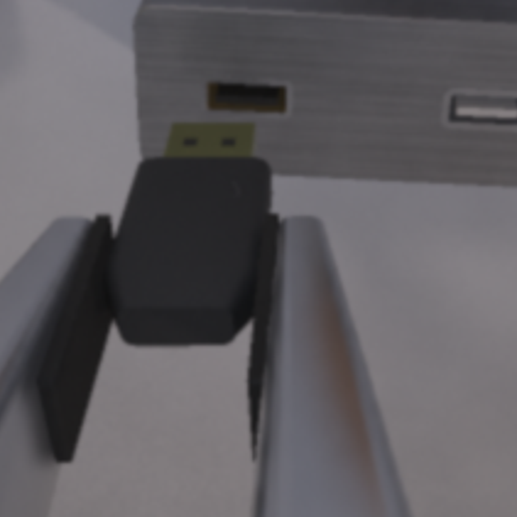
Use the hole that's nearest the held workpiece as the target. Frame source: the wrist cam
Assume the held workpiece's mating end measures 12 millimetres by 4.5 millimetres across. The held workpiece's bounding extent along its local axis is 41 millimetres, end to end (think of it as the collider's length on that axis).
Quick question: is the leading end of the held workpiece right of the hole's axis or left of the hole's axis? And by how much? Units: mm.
Left, 3.7 mm

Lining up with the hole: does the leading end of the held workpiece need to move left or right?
Right

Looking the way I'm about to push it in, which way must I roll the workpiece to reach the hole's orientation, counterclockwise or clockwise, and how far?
Clockwise, 4°.

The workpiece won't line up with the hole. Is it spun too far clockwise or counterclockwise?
It's spun 4° too far counterclockwise.

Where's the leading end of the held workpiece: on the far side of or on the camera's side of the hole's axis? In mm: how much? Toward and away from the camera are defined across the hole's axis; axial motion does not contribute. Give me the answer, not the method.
Far side, 1.1 mm

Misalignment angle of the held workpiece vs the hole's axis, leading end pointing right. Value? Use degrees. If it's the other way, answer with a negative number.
0

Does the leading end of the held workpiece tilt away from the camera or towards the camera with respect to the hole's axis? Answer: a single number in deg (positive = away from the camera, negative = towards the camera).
0

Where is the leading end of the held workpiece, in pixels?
[214, 135]

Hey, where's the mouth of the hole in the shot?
[246, 97]

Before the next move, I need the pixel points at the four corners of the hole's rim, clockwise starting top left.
[206, 81], [287, 85], [286, 113], [206, 109]

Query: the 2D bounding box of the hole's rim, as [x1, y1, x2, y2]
[206, 81, 287, 113]

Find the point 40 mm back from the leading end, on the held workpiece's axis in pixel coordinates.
[177, 320]

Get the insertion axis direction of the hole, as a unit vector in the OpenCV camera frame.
[0.01, -0.53, 0.85]

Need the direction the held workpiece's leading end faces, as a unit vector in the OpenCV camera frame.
[0.01, -0.53, 0.85]

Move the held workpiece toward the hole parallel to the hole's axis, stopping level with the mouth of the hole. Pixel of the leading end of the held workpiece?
[222, 99]
